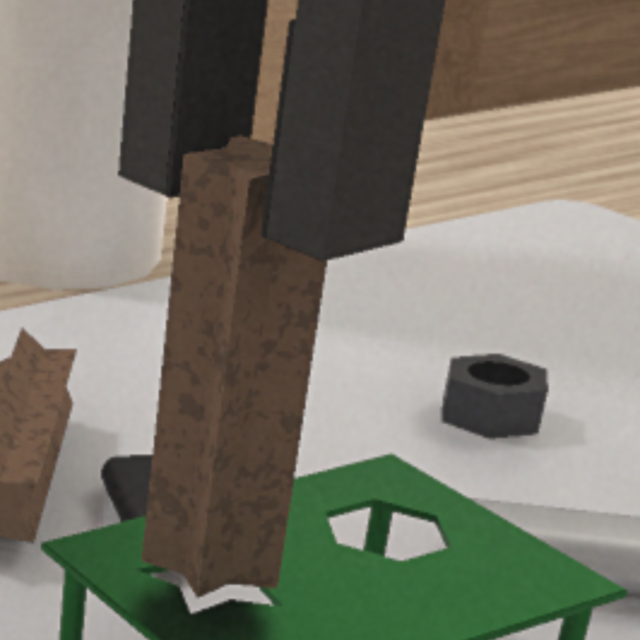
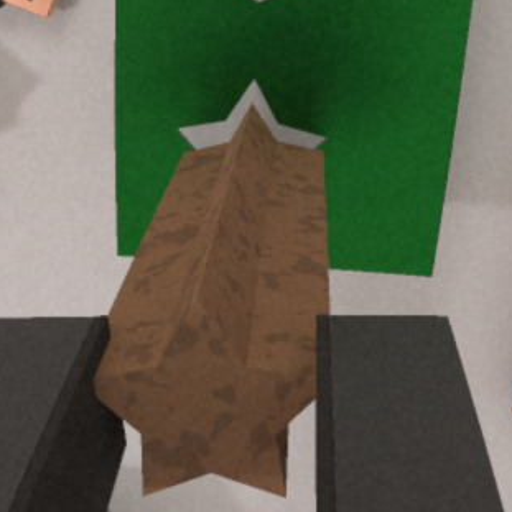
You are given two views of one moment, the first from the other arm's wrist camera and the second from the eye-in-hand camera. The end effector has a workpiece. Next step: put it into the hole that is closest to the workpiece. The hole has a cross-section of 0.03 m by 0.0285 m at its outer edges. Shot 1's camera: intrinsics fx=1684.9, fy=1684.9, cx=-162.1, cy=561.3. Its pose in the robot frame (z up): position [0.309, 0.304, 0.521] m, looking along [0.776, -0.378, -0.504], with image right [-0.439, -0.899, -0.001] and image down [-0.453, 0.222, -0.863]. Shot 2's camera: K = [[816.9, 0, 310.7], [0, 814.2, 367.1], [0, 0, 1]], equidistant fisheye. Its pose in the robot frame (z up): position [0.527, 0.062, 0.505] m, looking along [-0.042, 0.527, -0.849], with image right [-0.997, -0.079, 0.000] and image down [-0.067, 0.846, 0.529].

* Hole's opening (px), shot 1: (215,576)
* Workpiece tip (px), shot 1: (213,564)
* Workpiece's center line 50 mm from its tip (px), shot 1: (244,326)
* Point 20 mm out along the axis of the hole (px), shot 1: (227,487)
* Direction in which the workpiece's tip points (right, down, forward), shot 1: [0.00, 0.86, 0.50]
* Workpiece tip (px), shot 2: (253,172)
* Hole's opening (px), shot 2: (249,156)
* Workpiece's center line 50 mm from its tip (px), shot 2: (231,285)
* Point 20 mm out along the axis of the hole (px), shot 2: (241,189)
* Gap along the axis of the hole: 3.9 mm
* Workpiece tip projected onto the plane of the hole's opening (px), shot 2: (255,166)
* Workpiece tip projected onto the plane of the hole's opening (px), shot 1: (211,581)
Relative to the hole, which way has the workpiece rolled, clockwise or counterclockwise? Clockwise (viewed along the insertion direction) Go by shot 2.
Counterclockwise
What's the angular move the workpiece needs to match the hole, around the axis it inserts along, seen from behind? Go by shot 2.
5 degrees clockwise
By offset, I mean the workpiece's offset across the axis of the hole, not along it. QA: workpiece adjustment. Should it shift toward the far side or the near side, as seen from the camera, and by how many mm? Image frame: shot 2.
Near side, 1.7 mm
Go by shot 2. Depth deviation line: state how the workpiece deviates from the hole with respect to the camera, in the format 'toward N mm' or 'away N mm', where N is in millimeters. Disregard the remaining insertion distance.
away 1.7 mm
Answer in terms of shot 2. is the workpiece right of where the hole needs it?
yes
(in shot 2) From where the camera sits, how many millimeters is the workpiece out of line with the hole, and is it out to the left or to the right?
1.4 mm, to the right
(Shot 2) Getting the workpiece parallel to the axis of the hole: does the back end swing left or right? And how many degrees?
0 degrees
